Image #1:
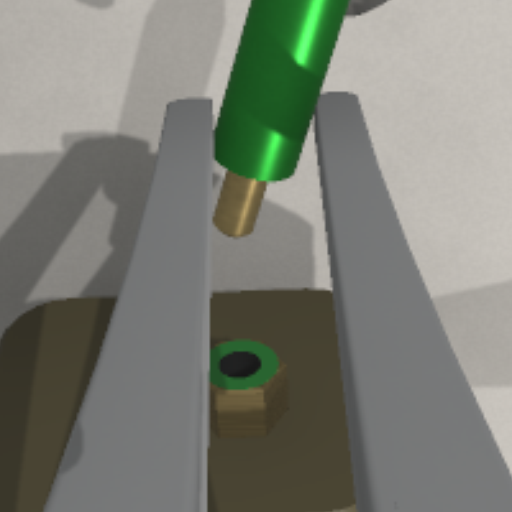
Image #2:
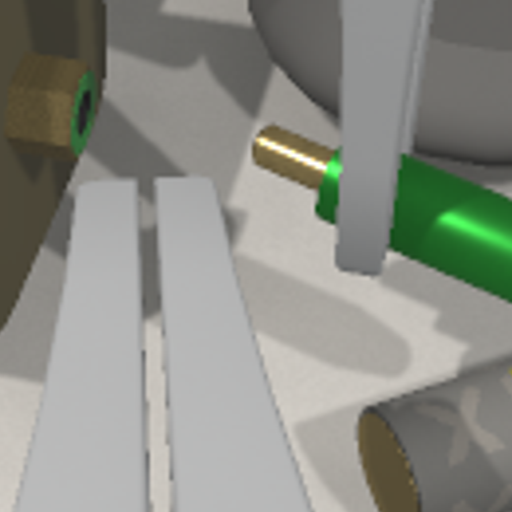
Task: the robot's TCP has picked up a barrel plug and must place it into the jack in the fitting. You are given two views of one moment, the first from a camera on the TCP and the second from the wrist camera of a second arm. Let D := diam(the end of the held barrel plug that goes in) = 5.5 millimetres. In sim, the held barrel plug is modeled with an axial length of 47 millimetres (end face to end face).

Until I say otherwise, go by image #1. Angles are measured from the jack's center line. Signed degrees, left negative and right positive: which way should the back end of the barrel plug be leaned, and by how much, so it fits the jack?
-17°
